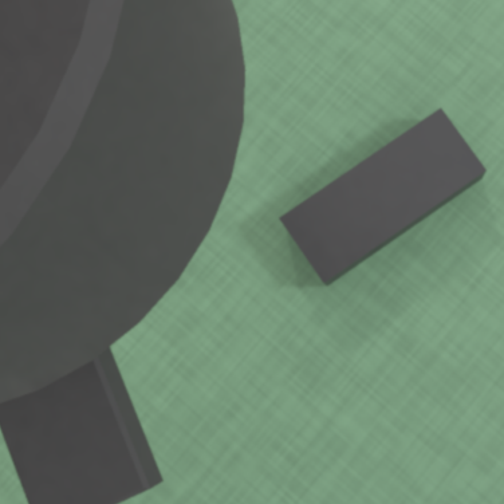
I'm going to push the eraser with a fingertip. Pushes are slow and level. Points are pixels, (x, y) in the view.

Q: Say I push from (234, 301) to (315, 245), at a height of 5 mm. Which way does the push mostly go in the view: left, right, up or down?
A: right

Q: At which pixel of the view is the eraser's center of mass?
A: (383, 197)

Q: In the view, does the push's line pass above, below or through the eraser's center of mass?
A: Through it

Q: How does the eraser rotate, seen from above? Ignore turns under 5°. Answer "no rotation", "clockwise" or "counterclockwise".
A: no rotation
